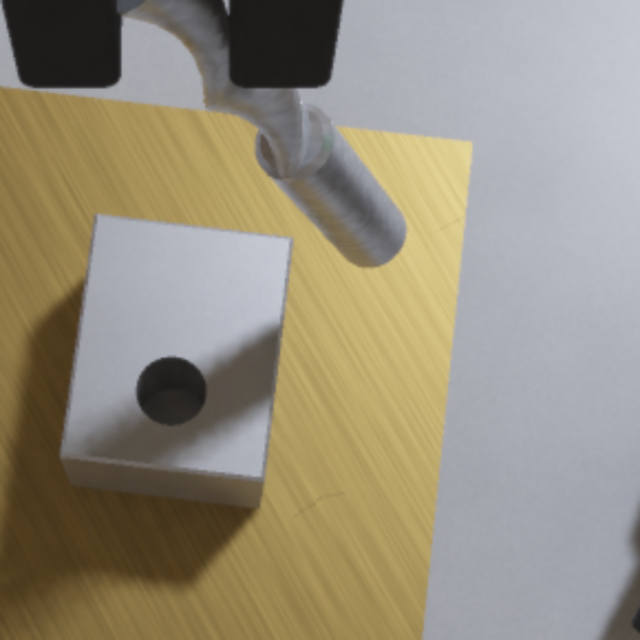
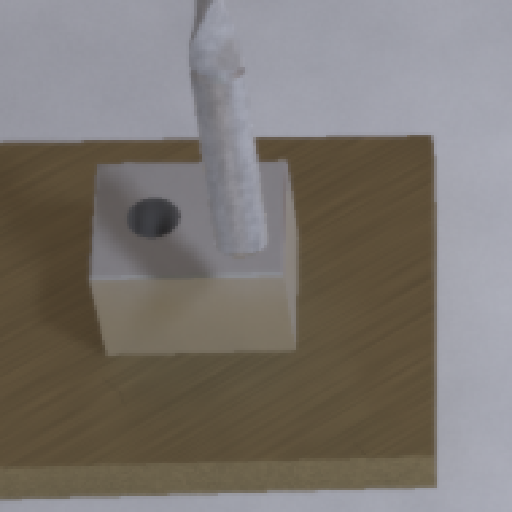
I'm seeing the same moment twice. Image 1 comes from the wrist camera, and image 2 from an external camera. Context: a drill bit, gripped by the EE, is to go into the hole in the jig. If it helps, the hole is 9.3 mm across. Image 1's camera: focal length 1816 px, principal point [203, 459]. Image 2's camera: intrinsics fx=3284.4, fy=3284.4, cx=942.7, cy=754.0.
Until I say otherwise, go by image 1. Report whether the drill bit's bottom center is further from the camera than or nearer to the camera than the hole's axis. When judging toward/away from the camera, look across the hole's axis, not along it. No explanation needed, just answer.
Further
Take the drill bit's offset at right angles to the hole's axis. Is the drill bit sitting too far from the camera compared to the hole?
Yes
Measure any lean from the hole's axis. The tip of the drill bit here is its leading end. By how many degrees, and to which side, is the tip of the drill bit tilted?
20° to the right
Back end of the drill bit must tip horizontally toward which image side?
Right
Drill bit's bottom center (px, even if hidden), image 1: [373, 235]
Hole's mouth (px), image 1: [171, 390]
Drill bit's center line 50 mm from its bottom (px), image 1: [239, 77]
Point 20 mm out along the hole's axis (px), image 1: [168, 352]
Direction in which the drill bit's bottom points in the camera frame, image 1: [0.35, 0.20, 0.92]
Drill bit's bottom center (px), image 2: [242, 246]
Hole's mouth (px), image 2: [153, 217]
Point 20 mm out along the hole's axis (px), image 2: [137, 140]
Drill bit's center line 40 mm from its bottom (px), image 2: [211, 28]
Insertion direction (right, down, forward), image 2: [-0.07, 0.53, 0.85]
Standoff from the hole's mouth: 19 mm
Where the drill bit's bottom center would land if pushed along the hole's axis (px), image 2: [254, 316]
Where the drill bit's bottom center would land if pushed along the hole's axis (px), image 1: [360, 279]
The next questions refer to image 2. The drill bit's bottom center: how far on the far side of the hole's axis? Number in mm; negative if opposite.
-26
